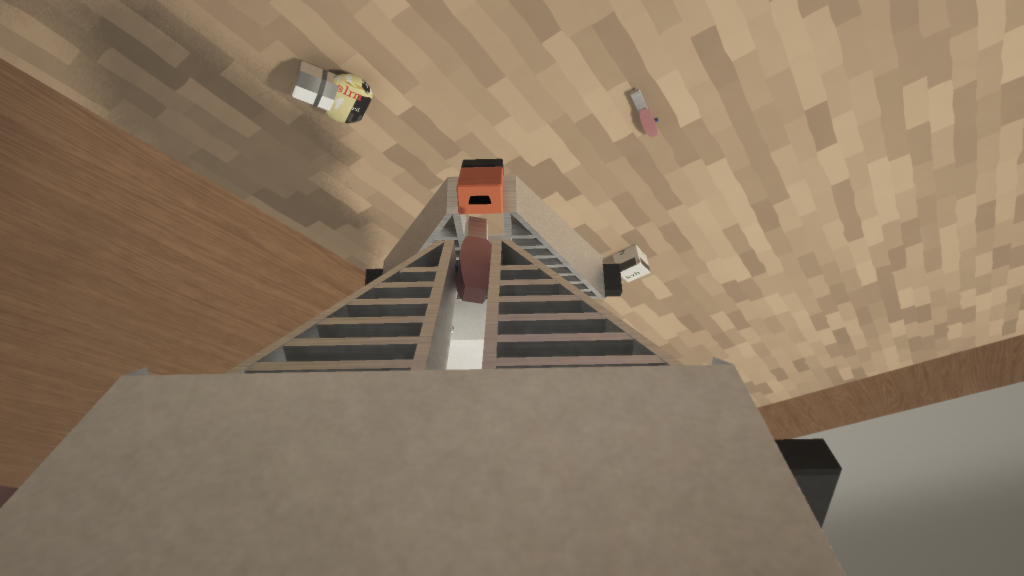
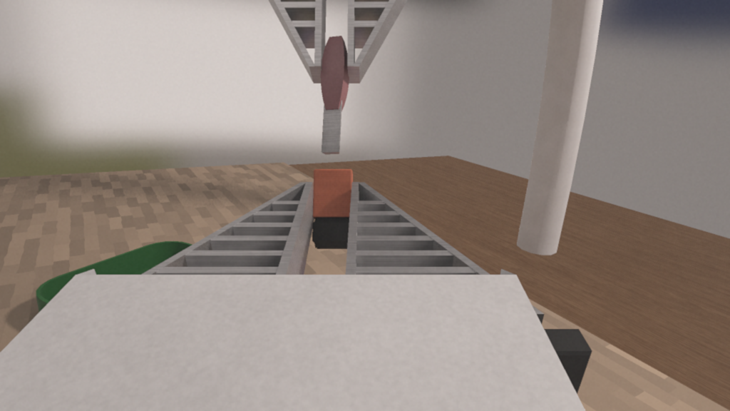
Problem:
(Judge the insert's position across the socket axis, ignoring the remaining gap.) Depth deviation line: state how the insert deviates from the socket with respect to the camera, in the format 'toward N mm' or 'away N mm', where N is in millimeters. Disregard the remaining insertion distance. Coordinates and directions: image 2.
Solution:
toward 3.8 mm

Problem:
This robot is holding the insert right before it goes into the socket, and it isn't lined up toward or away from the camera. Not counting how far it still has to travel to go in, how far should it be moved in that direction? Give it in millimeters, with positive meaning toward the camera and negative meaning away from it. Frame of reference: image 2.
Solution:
-3.8 mm

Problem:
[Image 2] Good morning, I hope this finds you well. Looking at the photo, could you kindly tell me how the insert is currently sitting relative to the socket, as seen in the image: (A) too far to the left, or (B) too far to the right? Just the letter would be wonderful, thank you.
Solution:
A

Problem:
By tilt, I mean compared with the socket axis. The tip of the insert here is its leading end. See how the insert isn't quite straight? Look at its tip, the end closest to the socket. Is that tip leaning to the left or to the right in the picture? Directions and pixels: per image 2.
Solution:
Left

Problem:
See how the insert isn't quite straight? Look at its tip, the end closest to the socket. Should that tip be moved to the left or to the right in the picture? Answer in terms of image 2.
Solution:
Right
